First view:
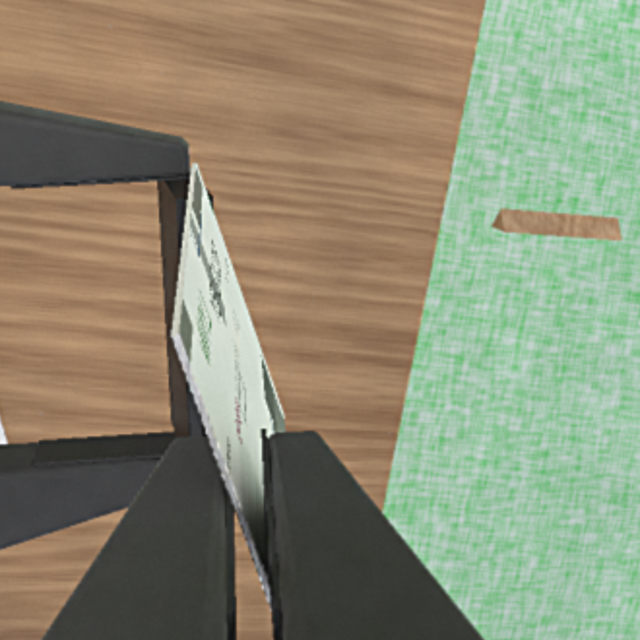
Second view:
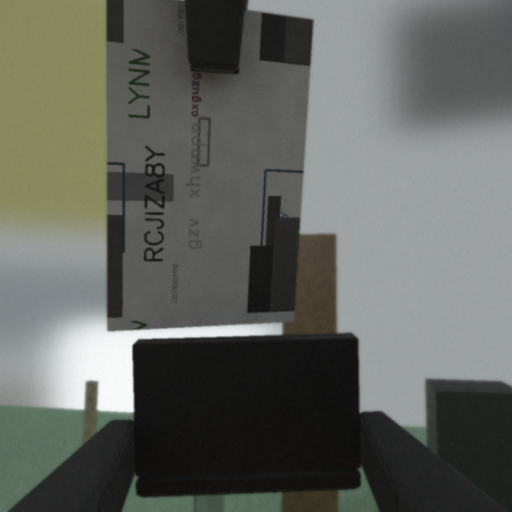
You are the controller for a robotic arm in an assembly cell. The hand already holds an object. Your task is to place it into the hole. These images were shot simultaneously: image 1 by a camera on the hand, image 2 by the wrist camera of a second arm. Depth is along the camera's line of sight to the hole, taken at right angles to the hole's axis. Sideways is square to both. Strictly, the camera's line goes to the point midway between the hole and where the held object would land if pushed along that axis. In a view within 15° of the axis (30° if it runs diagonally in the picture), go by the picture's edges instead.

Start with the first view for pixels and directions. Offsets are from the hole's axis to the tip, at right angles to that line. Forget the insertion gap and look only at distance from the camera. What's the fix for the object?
Move it away from the camera.
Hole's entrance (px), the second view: x=245, y=337
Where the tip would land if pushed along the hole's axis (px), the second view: x=205, y=333
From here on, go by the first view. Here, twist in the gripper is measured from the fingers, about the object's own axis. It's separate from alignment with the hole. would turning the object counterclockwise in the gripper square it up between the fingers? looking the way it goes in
no
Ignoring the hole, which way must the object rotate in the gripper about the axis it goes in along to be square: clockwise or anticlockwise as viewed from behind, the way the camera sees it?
clockwise
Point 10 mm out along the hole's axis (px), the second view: x=245, y=301
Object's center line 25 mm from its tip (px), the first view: x=241, y=341
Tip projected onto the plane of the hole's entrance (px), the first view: x=236, y=288
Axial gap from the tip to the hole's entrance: 2.2 mm
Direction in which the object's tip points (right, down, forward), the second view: [-0.05, 0.98, 0.18]
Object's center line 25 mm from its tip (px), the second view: x=208, y=240
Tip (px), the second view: x=205, y=326
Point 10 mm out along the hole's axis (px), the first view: x=210, y=366
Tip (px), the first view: x=238, y=291
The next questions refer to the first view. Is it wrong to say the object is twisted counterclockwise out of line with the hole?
No
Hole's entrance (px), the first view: x=202, y=349
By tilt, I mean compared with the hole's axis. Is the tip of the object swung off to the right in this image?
Yes.
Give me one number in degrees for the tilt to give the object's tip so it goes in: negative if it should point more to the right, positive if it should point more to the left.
+10°
